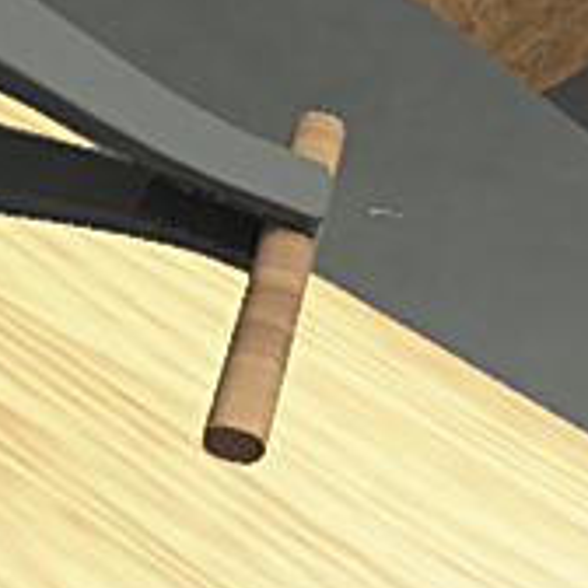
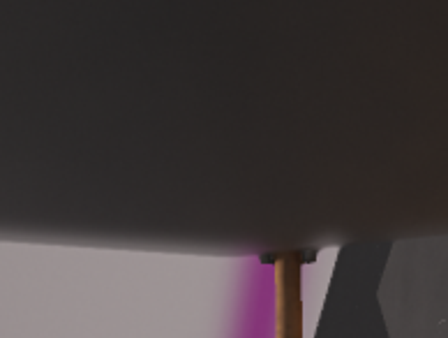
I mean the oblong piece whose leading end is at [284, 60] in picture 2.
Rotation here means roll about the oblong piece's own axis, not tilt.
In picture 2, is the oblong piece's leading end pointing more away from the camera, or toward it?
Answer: away
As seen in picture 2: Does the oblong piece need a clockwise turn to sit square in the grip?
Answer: no
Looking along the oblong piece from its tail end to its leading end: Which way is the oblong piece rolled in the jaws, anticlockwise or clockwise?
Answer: clockwise
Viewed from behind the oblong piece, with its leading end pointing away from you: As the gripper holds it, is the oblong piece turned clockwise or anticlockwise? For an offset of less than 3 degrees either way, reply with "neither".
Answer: clockwise
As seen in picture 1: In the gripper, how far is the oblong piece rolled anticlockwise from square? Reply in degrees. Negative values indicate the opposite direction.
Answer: +9
